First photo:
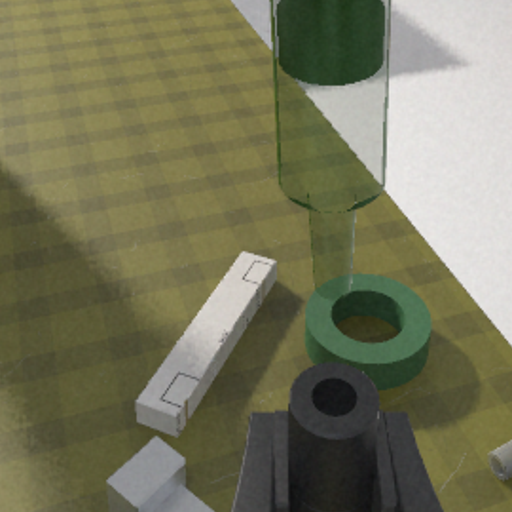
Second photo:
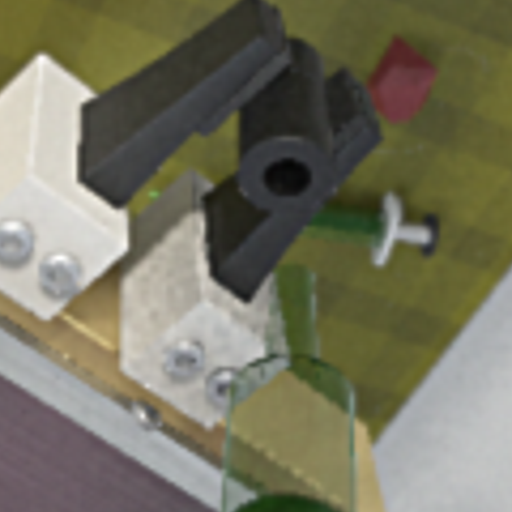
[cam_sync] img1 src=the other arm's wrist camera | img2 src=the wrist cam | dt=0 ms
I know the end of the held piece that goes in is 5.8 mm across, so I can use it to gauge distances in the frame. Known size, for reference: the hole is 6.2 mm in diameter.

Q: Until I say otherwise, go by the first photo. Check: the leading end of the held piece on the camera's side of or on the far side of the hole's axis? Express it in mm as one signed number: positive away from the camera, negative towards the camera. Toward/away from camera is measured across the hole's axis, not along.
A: 0.5
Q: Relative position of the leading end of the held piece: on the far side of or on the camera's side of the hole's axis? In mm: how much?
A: 0.5 mm to the far side
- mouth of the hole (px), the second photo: [287, 177]
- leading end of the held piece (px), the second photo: [292, 278]
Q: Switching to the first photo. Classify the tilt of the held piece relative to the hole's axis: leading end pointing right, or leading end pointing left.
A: right
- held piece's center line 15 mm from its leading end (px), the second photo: [290, 379]
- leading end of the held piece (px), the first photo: [332, 286]
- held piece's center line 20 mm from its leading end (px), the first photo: [331, 157]
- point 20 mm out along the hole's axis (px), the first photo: [339, 284]
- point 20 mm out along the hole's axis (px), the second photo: [294, 289]
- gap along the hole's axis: 19.1 mm
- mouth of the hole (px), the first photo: [334, 396]
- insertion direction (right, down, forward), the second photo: [0.03, -0.56, 0.82]
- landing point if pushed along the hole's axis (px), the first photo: [328, 393]
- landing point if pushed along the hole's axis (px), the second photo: [286, 171]
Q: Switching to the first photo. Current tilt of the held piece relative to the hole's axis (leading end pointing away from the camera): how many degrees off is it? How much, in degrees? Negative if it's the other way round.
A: 3
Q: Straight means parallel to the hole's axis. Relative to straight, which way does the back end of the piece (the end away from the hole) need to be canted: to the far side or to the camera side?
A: Far side
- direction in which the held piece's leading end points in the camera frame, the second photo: [0.08, -0.57, 0.82]
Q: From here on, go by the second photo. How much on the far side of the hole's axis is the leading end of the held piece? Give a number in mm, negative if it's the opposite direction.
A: -1.0
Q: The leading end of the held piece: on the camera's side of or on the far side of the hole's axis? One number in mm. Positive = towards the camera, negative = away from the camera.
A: 1.0
